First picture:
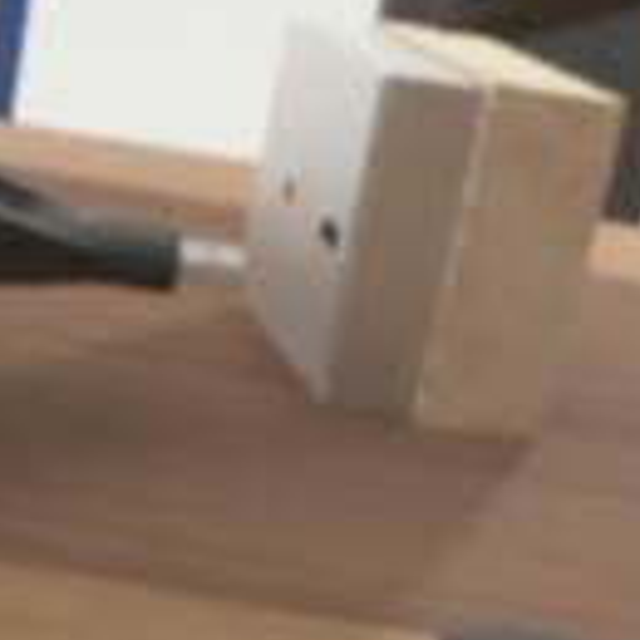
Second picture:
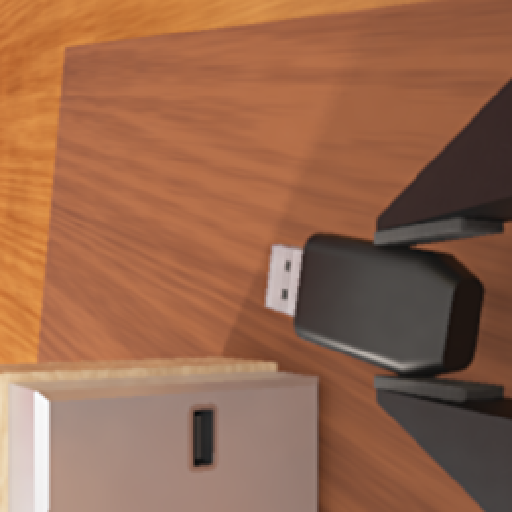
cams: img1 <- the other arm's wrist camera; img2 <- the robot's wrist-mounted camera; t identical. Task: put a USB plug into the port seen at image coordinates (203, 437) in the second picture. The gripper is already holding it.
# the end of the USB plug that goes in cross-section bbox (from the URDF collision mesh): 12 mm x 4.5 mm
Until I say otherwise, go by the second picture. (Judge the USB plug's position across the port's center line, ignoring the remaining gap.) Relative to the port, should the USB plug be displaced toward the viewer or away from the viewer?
Away from the viewer
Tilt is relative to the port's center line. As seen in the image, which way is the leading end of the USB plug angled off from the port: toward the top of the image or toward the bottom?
top
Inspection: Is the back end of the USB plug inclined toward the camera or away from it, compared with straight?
The back end is inclined 3° away from the camera.
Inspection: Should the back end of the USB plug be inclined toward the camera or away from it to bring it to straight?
The back end should be inclined 3° toward the camera.
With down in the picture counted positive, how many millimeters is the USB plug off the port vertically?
-34.4 mm
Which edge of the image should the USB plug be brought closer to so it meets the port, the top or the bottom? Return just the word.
bottom
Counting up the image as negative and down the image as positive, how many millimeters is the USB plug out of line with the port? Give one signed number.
-34.4 mm
